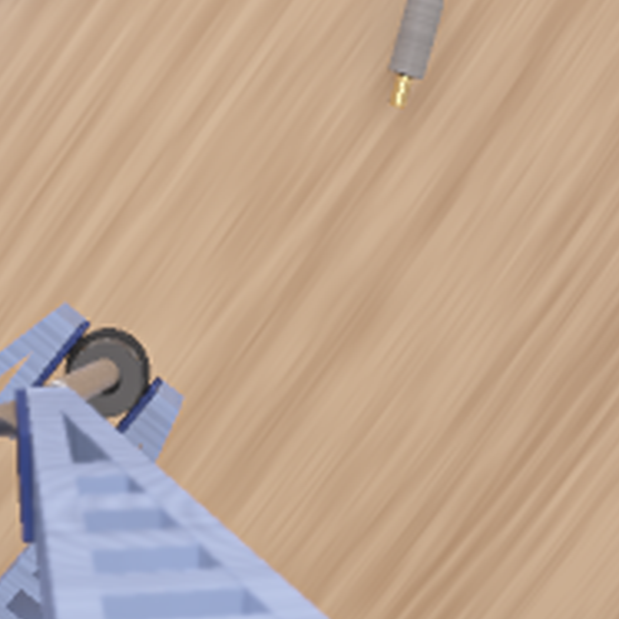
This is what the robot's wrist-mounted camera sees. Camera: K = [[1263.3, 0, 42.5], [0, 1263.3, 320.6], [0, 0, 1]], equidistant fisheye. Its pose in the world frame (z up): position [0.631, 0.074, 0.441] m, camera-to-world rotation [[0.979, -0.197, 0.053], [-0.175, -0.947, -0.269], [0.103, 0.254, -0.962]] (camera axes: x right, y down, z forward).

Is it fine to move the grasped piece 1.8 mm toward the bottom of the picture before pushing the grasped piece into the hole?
Not yet. Tilt the grasped piece's rear end 12 degrees to the right and 3 degrees toward the top of the picture, pivoting on its leading end. Then make that move, and guide it straight in.

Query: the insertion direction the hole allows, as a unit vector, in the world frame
[0.12, -0.25, -0.96]

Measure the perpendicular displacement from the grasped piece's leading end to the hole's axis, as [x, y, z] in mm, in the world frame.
[-0.4, -1.8, 0.4]

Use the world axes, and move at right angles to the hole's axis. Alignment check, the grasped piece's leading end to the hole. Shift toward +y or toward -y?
-y

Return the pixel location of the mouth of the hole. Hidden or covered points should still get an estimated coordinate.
(105, 380)

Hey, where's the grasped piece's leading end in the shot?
(104, 373)

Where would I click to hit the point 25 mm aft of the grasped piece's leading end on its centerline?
(63, 394)

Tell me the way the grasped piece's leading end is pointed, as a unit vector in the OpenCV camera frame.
[0.28, -0.08, 0.96]

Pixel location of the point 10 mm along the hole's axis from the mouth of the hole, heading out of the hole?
(104, 386)

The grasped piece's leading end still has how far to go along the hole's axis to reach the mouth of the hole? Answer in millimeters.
Can't tell exactly from nearly end-on: about 0 to 16 mm. A side view would help.

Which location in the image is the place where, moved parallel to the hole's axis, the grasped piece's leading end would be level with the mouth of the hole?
(105, 369)

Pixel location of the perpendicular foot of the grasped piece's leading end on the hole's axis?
(104, 384)

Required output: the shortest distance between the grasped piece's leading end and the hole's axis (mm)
1.8
